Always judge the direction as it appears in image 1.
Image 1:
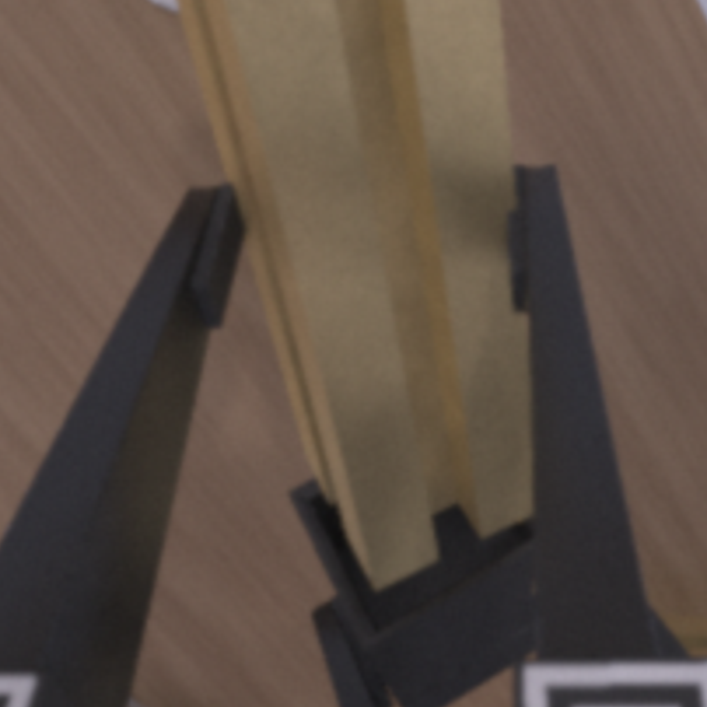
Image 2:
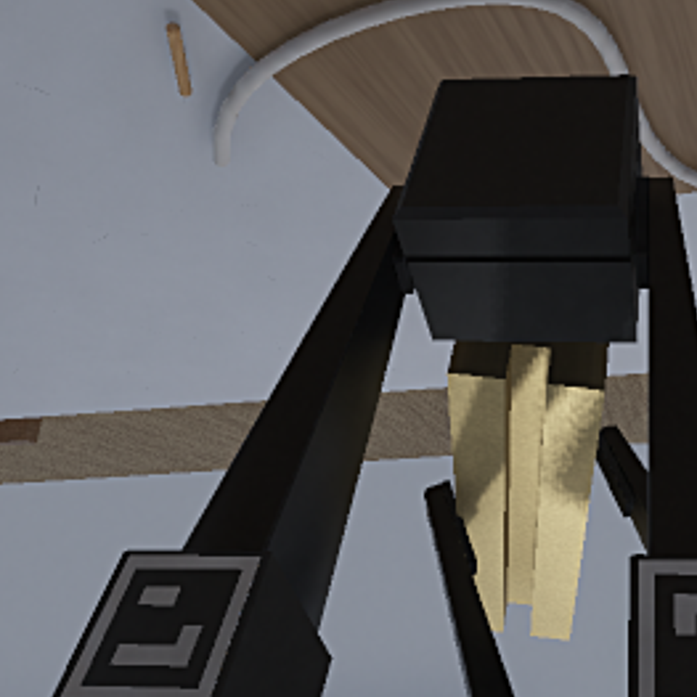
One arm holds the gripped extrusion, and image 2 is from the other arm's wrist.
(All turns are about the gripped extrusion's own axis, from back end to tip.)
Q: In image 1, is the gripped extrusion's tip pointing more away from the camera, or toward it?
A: away
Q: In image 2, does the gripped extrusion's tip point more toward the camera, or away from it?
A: toward
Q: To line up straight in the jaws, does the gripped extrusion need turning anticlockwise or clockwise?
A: clockwise
